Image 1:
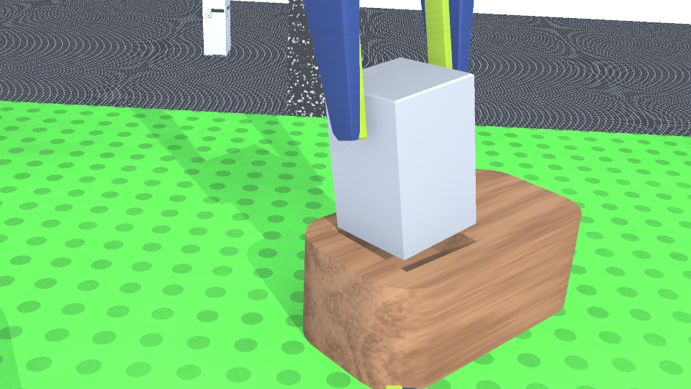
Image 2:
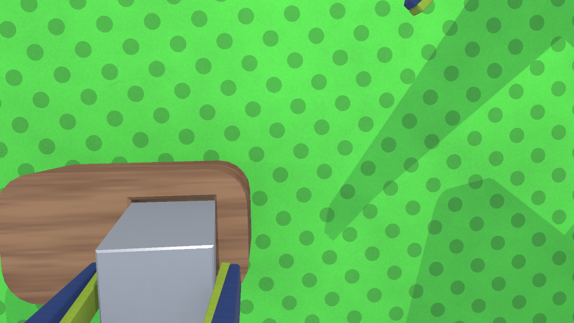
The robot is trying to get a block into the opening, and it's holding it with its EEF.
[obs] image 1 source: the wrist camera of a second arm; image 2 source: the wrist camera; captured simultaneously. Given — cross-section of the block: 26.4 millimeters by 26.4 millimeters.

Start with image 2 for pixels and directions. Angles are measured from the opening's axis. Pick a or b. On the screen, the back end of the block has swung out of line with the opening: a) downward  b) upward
a

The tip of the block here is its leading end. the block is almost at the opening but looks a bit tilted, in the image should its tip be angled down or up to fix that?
its tip should be angled down.

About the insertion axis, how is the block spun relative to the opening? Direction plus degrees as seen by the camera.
CW 2°

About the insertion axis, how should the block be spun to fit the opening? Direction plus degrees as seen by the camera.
CCW 2°

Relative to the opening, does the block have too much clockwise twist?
Yes.

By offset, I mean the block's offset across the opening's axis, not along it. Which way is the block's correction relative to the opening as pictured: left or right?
Left

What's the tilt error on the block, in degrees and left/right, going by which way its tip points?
6° left

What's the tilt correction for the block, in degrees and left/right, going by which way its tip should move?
6° right

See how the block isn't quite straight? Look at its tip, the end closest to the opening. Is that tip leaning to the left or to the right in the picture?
Left
